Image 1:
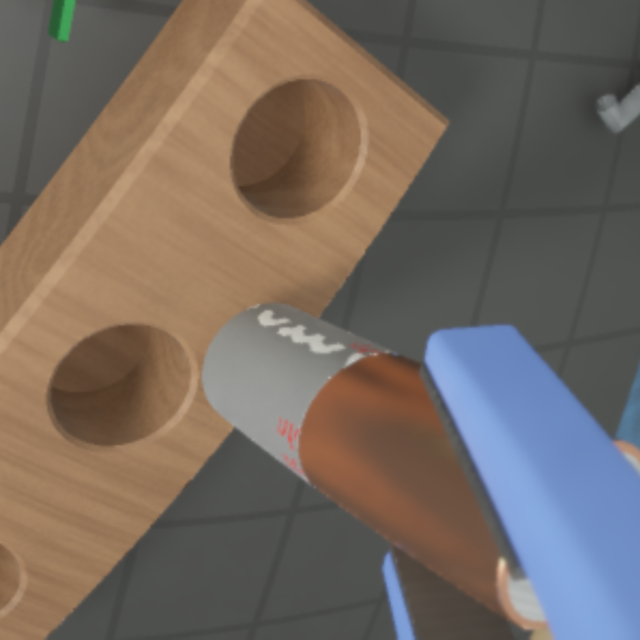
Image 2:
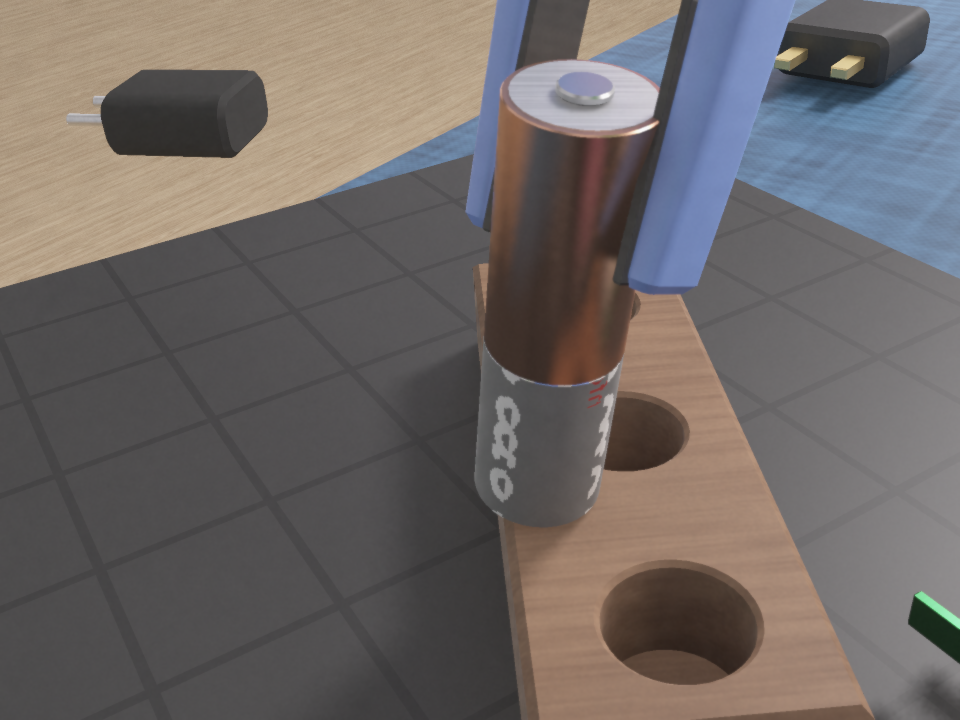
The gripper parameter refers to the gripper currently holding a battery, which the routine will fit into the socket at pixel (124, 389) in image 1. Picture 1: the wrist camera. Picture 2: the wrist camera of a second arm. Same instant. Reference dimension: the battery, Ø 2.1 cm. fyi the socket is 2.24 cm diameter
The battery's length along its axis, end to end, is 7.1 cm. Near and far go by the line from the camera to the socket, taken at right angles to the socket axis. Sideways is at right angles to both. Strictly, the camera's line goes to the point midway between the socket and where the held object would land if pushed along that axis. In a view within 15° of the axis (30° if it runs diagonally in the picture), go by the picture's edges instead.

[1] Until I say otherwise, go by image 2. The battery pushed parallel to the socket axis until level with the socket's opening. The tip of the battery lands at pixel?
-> (537, 488)
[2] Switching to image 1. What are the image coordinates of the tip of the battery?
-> (262, 364)
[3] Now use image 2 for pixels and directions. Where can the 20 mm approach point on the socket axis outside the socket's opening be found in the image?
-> (623, 334)
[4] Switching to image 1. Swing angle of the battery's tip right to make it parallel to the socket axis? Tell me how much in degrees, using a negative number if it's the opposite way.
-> +6
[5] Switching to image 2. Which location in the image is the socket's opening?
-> (621, 429)
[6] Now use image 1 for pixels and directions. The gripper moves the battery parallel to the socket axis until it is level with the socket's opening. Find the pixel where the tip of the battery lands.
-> (257, 359)
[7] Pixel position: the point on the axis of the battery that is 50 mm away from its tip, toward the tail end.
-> (460, 477)
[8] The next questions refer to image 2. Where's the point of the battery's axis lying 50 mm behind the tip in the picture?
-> (567, 229)
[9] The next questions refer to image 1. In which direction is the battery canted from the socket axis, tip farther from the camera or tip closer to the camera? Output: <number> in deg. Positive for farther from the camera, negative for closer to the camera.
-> +8
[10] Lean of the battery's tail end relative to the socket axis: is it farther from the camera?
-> no
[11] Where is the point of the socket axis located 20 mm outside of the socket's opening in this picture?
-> (171, 457)
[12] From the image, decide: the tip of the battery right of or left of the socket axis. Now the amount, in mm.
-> right, 18.9 mm
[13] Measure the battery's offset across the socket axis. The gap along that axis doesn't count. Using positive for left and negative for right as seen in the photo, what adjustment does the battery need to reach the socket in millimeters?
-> +18.9 mm
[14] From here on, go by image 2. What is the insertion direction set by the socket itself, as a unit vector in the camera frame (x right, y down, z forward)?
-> [0.06, 0.84, 0.54]
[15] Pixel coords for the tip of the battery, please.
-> (537, 480)
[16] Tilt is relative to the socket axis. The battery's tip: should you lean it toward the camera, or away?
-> toward
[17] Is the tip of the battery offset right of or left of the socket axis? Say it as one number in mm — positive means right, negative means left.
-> -14.7
